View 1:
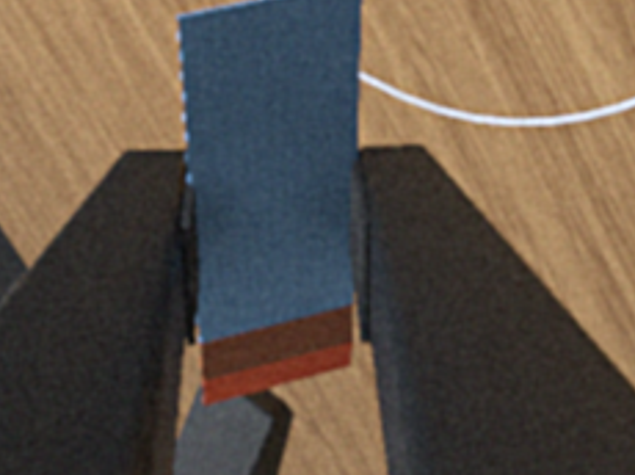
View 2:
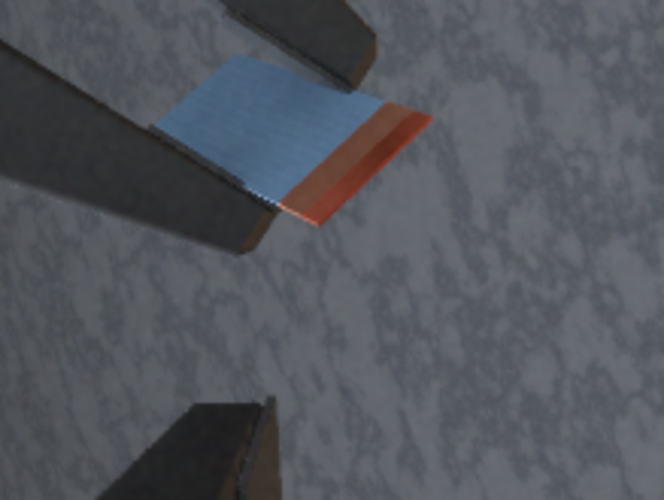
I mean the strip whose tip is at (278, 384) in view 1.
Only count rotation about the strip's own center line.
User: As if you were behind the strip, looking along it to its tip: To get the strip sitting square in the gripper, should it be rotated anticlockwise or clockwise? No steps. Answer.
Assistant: clockwise
